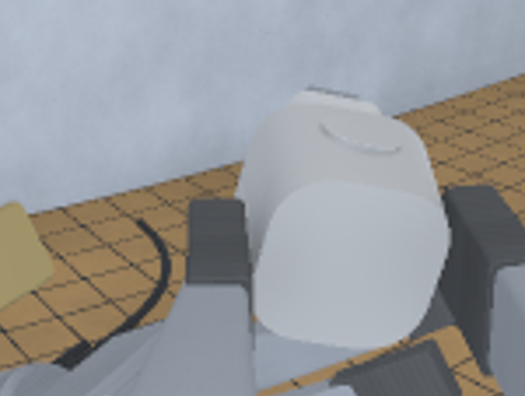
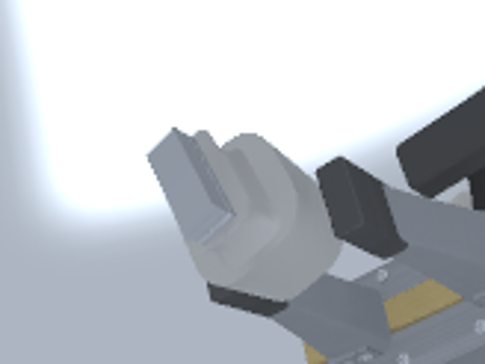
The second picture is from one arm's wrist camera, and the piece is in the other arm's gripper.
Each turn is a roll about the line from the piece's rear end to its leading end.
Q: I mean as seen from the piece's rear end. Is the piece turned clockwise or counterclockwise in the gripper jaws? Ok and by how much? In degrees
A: clockwise, 14°
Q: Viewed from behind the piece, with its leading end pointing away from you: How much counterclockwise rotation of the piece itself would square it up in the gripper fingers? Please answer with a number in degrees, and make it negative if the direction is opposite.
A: +14
